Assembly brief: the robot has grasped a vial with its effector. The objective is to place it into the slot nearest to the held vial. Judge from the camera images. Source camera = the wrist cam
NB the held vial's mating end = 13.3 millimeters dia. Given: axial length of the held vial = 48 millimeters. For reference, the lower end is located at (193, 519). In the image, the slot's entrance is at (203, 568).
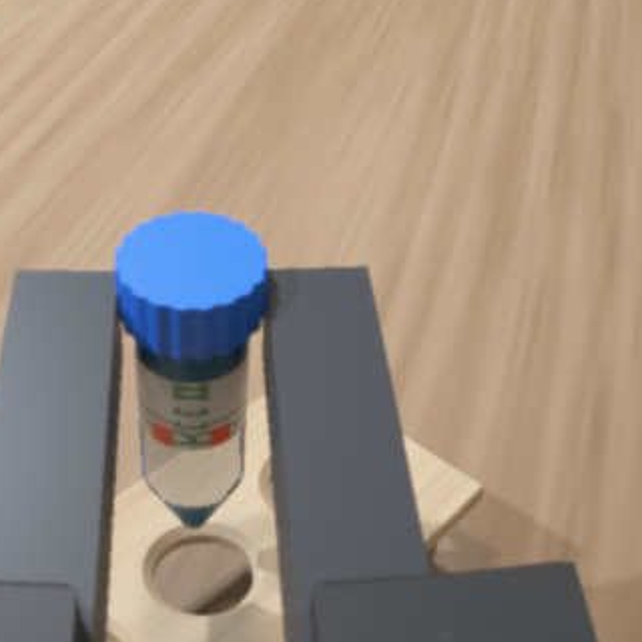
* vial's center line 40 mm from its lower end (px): (191, 311)
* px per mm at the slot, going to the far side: 5.6
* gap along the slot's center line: 9.6 mm
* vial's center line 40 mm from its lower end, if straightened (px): (188, 307)
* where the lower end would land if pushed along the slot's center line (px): (194, 558)
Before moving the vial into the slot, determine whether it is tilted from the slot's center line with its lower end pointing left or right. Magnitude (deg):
left, 1 deg
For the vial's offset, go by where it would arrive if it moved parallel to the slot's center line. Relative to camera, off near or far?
Far
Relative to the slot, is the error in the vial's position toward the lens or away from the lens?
Away from the lens
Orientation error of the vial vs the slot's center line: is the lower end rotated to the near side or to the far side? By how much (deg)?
far side, 1 deg
